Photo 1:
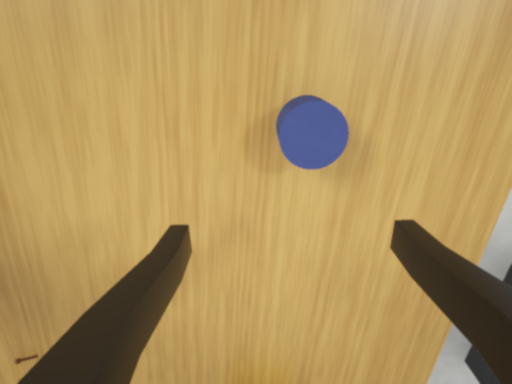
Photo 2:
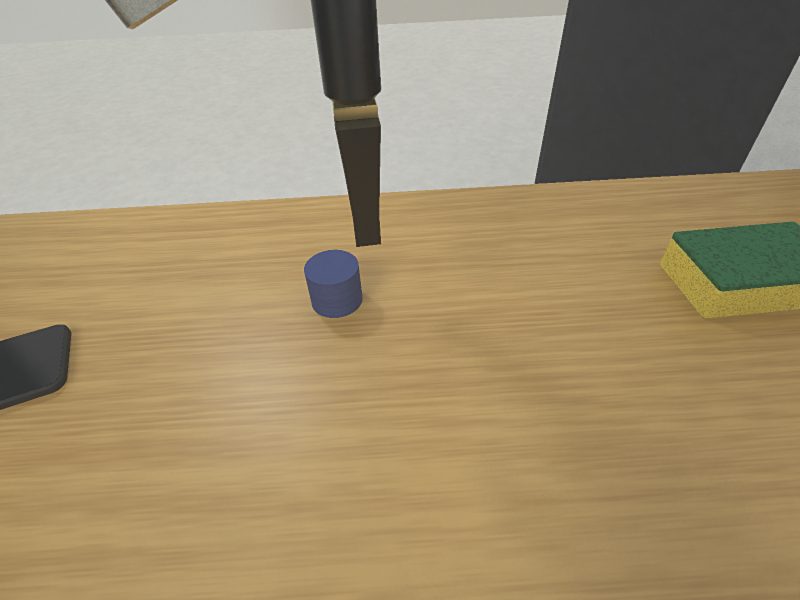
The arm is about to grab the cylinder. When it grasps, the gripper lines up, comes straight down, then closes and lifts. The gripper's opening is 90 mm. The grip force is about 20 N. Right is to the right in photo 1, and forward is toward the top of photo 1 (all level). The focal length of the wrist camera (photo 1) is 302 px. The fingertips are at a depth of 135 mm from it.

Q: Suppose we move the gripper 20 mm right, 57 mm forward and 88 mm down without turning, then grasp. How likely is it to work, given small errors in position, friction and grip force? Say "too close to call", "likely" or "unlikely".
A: unlikely

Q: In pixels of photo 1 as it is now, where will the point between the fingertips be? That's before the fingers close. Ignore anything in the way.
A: (313, 87)

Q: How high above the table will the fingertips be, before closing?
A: 20 mm
